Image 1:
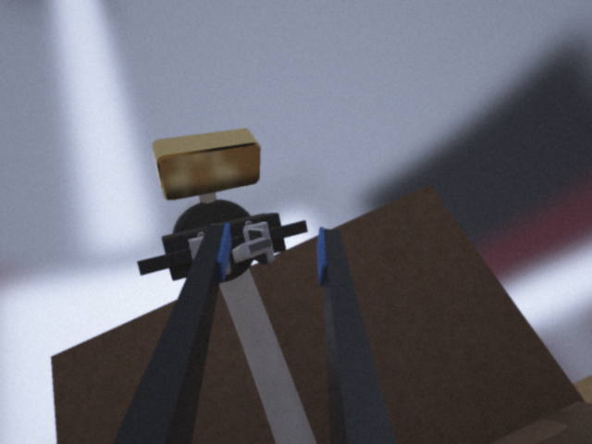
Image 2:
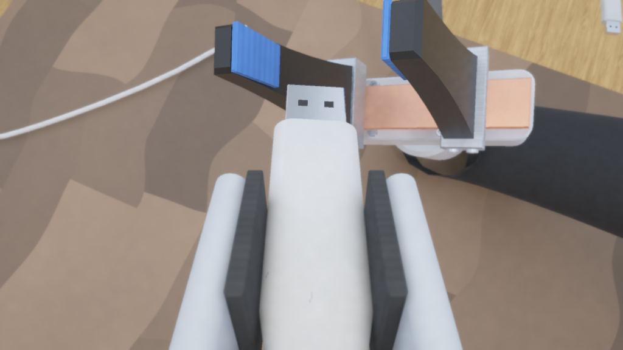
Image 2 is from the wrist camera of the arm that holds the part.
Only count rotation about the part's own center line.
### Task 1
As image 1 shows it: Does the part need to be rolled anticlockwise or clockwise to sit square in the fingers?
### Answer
clockwise
